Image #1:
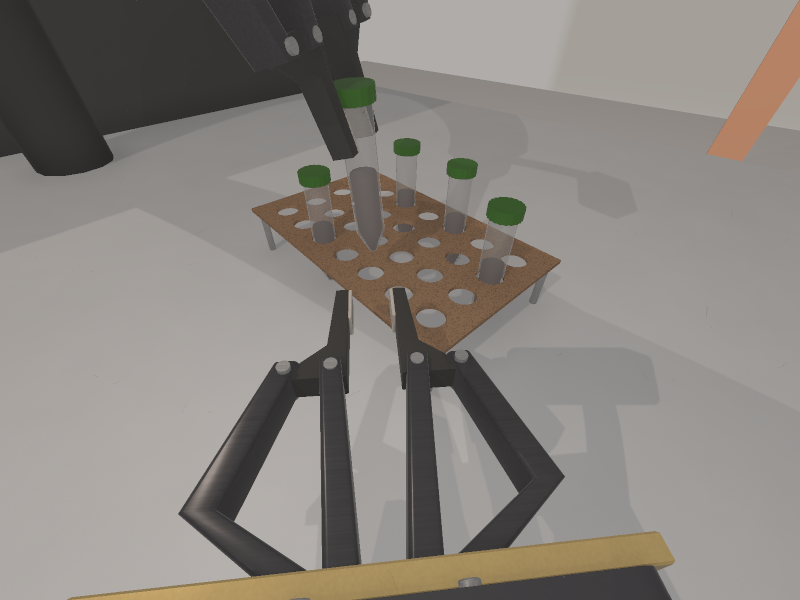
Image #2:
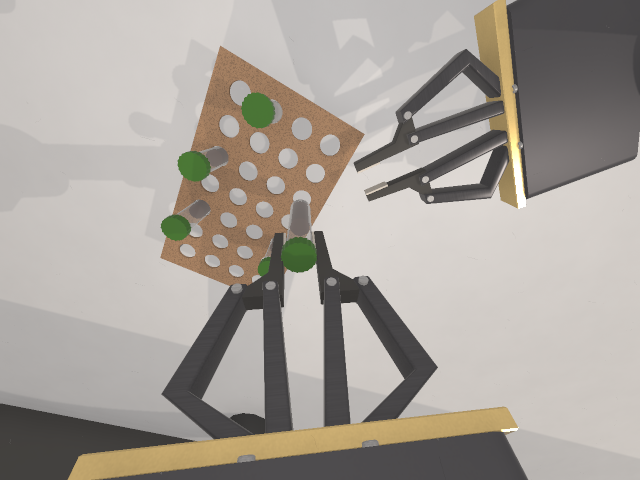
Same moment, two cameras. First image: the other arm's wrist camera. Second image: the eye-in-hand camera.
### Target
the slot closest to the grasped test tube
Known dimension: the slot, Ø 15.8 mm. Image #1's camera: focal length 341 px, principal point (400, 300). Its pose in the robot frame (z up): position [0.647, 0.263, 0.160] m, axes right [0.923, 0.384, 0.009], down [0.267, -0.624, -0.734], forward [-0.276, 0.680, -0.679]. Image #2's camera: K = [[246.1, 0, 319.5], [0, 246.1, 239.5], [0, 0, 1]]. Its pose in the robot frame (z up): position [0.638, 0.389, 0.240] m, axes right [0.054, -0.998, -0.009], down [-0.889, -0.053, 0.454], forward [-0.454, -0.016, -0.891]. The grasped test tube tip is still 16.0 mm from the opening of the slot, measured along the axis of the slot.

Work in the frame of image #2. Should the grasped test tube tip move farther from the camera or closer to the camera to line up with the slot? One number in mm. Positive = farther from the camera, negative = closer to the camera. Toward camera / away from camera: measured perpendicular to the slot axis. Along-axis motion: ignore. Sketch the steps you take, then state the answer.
Image #2: leading end at (300, 202), slot at (301, 199)
Image #1: leading end at (373, 249), slot at (370, 271)
Let g be the gap along the axis, d the offset away from image #2's camera, and s the offset to the right in image #2
s ≈ -0.4 mm
In image #2 it looks 2.6 mm out along the axis: 0.31 g + 0.95 d = 2.6
In image #1 it looks 11.8 mm out along the axis: 0.79 g + 0.4 d - 0.47 s = 11.8
Solving: g = 15.9 mm, d = -2.5 mm
Answer: 2.5
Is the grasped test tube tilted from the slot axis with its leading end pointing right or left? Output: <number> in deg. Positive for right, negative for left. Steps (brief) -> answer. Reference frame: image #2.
Leading end at (300, 202)
50 mm back along its center line: (299, 231)
If it were straight, that would be at (294, 228)
The difference has a component of 6.1 px right
At about 1.62 px/mm, that's 6.1 / 1.62 = 3.8 mm
Its rear end leans asin(3.8 / 50) = 4° that way, so its leading end points left
Answer: -4
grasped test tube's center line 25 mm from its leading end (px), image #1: (368, 209)
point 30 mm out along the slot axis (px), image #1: (367, 226)
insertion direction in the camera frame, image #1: [-0.01, 0.73, 0.68]
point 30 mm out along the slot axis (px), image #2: (298, 211)
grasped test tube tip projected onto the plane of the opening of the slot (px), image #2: (302, 196)
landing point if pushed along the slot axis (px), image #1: (374, 272)
